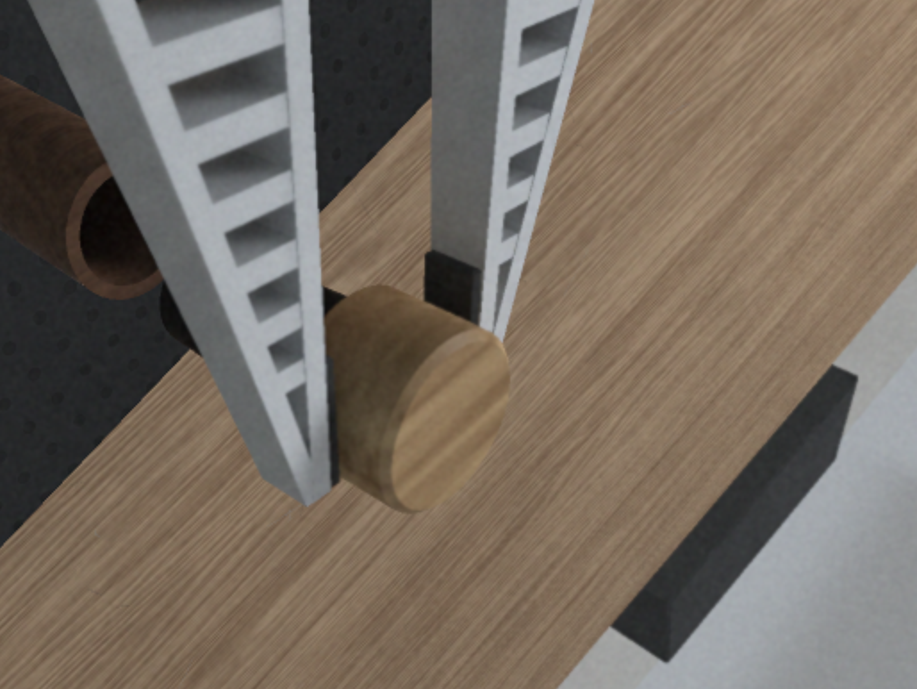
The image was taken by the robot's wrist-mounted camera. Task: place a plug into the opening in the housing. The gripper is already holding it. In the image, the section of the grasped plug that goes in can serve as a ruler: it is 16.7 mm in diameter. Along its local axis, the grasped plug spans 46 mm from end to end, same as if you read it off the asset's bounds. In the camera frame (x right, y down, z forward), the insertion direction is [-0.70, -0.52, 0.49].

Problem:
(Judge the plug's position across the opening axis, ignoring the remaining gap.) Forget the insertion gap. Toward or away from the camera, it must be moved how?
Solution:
Toward the camera
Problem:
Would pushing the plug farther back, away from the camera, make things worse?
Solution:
Yes
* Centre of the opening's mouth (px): (130, 229)
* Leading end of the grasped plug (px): (201, 294)
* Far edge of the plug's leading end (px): (232, 313)
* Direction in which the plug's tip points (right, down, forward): [-0.73, -0.48, 0.50]
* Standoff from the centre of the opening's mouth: 15.4 mm
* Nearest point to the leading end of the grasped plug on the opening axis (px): (196, 268)
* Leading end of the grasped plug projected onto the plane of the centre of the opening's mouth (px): (136, 254)
